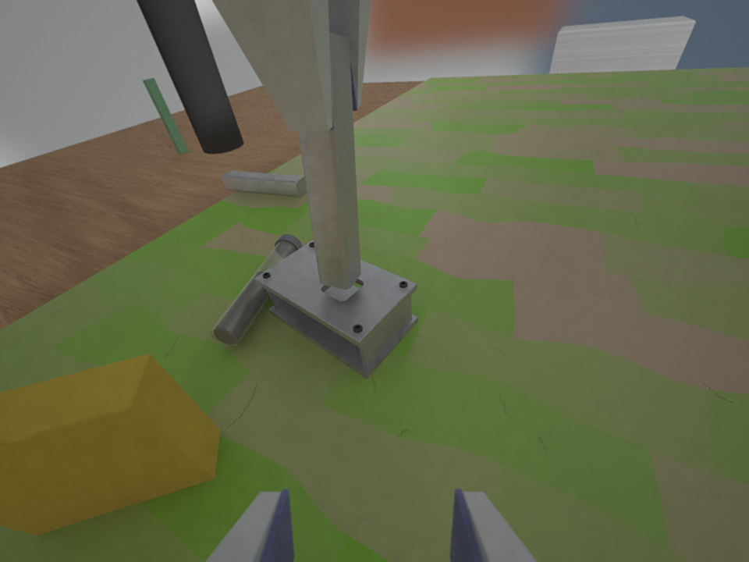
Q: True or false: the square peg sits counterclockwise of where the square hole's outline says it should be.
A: True.
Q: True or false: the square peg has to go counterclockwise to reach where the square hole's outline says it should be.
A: False.
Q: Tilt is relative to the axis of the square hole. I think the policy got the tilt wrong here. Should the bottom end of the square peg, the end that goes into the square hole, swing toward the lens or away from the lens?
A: away
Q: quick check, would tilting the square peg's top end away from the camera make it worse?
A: yes
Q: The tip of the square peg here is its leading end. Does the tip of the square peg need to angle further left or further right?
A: Further right
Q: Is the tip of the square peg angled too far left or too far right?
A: Too far left
